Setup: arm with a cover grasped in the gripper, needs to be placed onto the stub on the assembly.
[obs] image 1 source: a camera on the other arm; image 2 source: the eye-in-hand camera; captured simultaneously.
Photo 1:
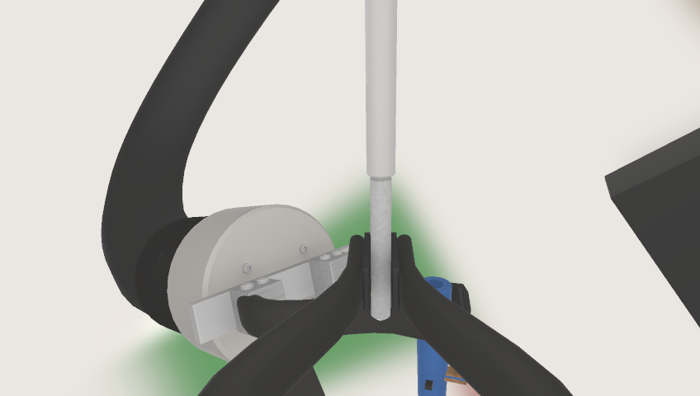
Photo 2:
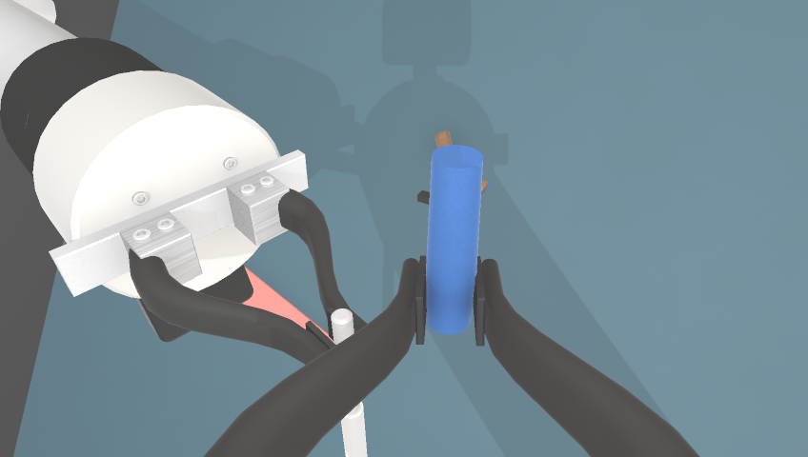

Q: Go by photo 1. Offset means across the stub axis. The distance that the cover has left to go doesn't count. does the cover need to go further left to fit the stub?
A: yes
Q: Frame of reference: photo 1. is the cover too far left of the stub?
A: no
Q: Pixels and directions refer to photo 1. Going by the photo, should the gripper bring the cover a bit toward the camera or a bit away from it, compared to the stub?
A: A bit toward the camera, 23.1 mm.
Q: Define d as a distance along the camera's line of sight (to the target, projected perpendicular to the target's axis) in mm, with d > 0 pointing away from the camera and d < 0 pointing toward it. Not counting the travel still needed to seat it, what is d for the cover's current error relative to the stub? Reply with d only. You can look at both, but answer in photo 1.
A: 23.1
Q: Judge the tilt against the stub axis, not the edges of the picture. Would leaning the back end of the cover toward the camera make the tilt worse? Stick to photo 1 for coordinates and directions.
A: Yes
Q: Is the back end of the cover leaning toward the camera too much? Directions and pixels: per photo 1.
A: Yes
